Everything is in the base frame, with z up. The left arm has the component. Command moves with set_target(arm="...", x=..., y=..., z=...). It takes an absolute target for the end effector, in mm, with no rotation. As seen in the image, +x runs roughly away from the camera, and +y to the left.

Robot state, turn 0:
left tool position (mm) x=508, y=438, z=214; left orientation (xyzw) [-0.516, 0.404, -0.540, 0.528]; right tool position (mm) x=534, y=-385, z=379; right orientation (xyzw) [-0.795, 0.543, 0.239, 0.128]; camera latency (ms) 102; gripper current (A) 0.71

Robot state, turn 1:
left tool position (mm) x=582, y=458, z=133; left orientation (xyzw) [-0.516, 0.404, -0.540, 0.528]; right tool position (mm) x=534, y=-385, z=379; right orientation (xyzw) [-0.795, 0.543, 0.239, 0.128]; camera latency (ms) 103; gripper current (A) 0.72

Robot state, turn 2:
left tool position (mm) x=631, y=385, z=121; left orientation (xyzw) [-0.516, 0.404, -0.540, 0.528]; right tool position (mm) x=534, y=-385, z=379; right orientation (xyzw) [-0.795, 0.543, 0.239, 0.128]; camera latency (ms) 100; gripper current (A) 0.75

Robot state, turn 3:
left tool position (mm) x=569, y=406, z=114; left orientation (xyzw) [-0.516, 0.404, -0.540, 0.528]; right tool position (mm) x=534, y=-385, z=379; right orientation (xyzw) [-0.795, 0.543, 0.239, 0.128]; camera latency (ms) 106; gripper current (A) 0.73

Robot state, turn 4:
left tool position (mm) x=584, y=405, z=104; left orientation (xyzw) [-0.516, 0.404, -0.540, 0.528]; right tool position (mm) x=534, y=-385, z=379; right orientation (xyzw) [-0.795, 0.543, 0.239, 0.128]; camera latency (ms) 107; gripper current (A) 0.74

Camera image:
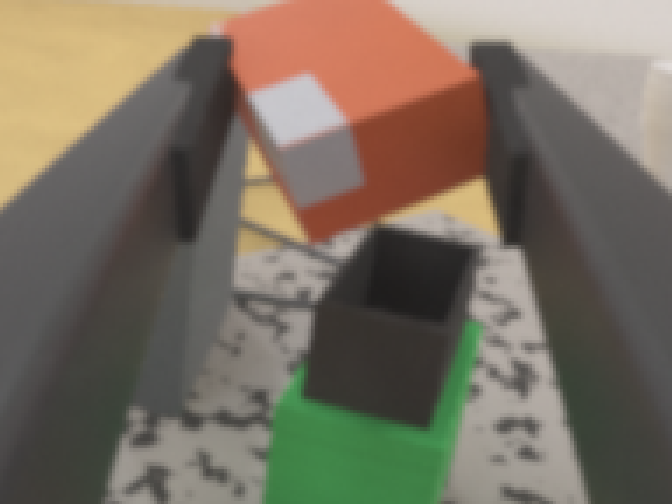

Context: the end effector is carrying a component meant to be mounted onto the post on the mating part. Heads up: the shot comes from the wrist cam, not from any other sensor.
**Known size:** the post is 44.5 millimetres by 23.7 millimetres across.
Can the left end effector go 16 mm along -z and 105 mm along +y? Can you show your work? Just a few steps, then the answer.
Now at x=584, y=405, z=104
Move by x=0, y=105, z=-16
x: 584 + 0 = 584
y: 405 + 105 = 510
z: 104 - 16 = 88
Final answer: set_target(arm="left", x=584, y=510, z=88)
